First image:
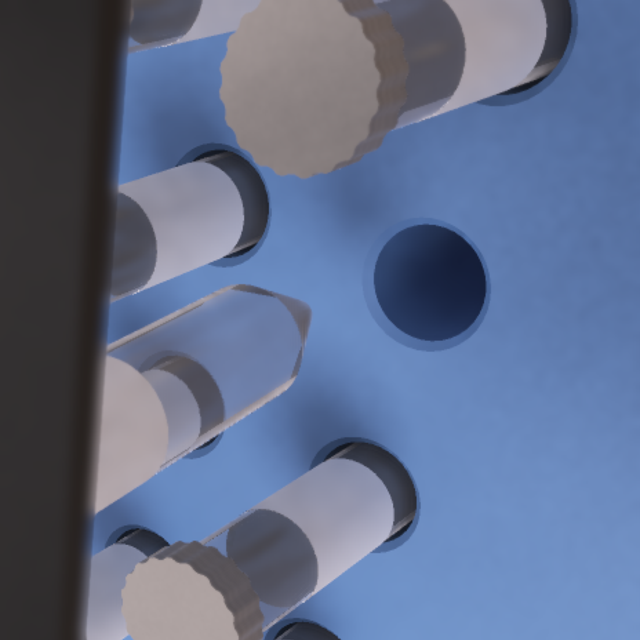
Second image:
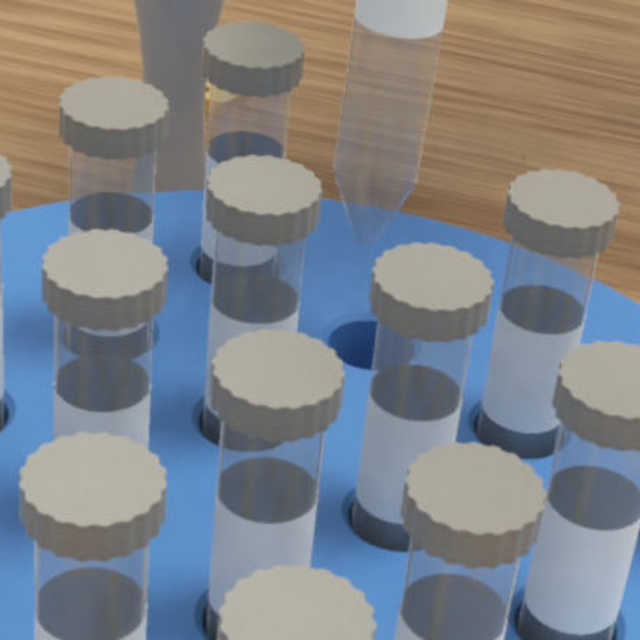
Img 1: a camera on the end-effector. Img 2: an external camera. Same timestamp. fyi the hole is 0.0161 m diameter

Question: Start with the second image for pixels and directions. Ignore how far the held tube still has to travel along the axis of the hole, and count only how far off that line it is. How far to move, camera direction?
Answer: 3.8 mm away from the camera.
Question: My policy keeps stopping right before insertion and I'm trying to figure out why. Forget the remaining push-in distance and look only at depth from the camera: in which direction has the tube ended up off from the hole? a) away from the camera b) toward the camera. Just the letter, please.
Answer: b
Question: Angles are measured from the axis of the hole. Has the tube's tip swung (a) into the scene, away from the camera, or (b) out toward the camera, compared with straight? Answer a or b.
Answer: b
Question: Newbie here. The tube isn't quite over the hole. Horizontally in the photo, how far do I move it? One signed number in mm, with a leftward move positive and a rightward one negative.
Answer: -3.5 mm
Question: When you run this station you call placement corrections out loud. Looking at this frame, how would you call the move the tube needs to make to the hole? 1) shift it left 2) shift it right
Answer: 2
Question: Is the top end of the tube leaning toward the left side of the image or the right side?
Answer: Right side
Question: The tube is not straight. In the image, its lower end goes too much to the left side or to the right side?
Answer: left
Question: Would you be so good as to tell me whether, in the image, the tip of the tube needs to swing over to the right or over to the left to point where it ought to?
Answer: It needs to swing 1.6° over to the right.
